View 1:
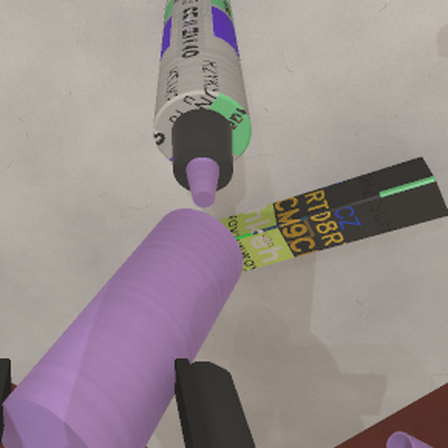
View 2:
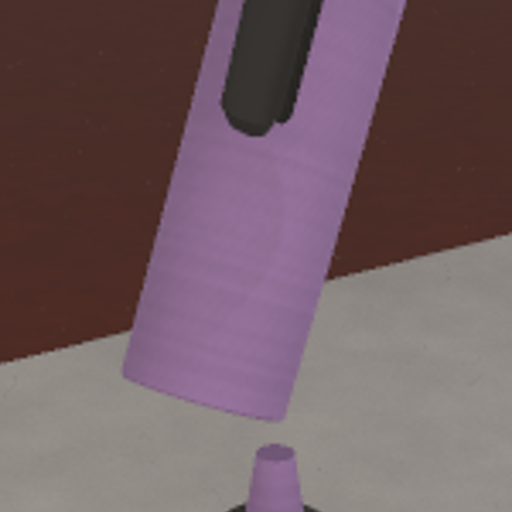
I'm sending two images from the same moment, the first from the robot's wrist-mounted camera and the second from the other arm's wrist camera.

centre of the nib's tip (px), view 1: (203, 199)
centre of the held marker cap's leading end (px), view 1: (198, 249)
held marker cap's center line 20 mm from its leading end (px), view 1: (145, 325)
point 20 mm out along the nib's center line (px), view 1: (206, 294)
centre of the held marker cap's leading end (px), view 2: (202, 397)
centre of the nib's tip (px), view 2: (275, 452)
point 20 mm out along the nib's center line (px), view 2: (278, 246)
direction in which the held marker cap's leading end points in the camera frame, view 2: [-0.28, 0.94, 0.20]
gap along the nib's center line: 4.1 mm
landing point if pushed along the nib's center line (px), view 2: (203, 436)
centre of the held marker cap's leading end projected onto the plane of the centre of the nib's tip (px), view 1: (198, 232)
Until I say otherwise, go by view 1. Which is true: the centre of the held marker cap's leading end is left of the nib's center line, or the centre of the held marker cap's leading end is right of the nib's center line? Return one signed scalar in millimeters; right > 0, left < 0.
-1.1
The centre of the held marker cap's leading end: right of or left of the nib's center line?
left
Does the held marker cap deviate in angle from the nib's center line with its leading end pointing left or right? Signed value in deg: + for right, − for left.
+23
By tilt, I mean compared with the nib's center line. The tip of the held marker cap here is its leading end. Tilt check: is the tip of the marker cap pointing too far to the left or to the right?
right
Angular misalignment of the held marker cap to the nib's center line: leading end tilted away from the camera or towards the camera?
away
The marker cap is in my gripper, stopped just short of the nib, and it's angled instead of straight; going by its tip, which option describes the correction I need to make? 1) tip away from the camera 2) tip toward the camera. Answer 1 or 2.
2
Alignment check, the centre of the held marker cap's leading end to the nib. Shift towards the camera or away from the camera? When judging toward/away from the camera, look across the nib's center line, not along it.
towards
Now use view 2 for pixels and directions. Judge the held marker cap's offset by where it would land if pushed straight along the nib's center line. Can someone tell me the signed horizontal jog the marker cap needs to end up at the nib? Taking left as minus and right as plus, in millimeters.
+6.9 mm
